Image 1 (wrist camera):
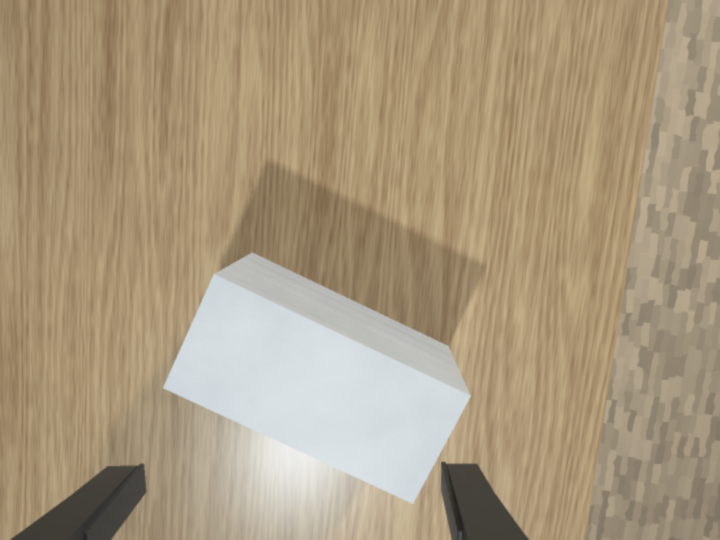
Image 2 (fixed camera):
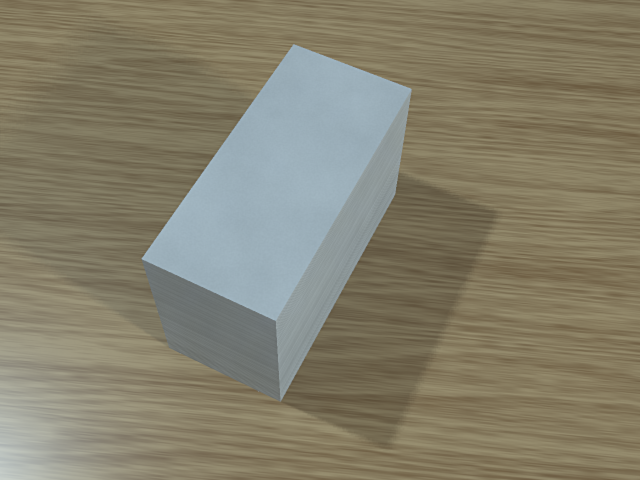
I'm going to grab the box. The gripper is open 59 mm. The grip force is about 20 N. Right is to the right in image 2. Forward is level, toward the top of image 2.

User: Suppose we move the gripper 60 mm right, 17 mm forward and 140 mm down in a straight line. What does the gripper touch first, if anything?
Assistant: Nothing
